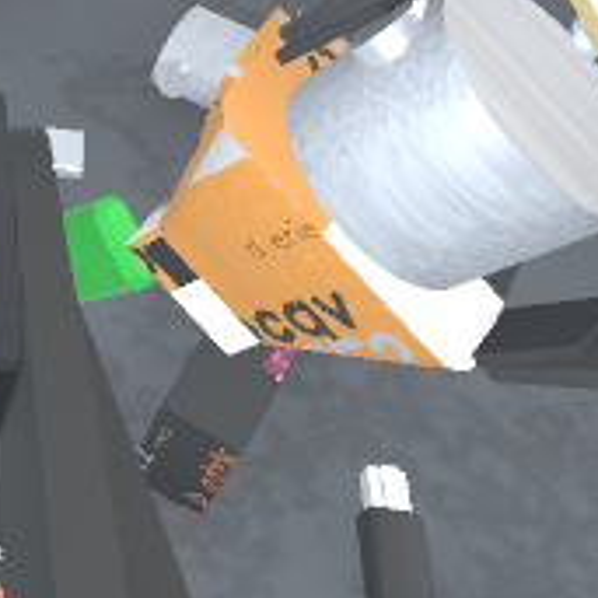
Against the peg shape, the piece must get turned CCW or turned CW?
CW

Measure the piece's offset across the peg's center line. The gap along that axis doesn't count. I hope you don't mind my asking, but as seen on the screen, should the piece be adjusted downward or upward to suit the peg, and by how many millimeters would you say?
Upward, 11 mm

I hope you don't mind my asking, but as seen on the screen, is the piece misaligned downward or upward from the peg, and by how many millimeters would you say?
Downward, 11 mm

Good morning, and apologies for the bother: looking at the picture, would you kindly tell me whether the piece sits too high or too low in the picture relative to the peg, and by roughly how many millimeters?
Too low, by 11 mm

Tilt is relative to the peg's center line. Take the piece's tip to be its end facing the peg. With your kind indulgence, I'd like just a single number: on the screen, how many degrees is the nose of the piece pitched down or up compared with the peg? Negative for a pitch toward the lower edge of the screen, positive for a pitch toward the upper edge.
-10°

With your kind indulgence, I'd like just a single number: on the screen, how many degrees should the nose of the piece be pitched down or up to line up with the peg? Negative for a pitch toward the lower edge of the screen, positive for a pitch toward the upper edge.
+10°

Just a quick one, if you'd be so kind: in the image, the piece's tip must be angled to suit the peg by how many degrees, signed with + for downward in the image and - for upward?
-10°

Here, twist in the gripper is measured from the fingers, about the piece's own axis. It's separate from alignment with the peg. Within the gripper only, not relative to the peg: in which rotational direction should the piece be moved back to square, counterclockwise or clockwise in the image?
Clockwise

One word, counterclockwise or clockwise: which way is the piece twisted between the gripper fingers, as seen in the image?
counterclockwise

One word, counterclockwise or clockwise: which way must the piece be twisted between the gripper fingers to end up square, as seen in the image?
clockwise

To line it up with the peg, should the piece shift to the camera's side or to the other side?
the other side

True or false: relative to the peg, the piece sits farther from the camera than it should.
False

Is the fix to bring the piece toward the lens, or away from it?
Away from the lens, 6 mm.

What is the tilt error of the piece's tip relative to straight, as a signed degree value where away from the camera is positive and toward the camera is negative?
-8°

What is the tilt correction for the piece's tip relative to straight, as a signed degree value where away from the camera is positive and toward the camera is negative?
+8°
